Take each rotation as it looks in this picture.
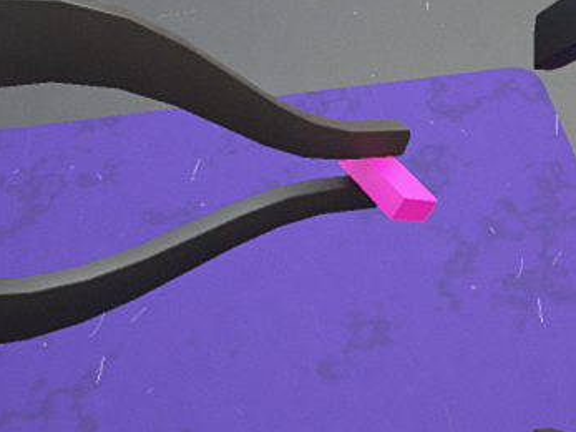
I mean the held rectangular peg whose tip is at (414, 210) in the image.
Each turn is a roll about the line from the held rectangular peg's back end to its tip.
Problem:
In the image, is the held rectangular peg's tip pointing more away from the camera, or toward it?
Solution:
toward

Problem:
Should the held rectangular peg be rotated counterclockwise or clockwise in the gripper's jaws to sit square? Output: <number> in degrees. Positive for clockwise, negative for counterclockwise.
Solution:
-11
